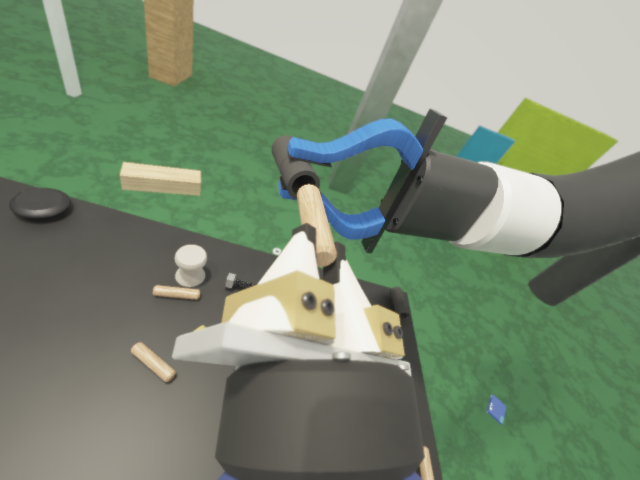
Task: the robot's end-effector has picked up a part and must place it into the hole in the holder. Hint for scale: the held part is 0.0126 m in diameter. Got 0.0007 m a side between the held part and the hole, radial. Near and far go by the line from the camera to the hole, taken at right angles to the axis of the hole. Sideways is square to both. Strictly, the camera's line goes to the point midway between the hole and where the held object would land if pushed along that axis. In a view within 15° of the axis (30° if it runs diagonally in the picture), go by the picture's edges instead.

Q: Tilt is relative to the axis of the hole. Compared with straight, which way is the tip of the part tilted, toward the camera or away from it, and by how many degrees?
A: Away from the camera, 5°
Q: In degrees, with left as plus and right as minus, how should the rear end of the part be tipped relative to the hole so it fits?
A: -8°
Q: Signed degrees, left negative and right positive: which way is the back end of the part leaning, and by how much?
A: -8°
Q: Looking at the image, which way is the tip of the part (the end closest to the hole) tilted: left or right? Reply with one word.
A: right
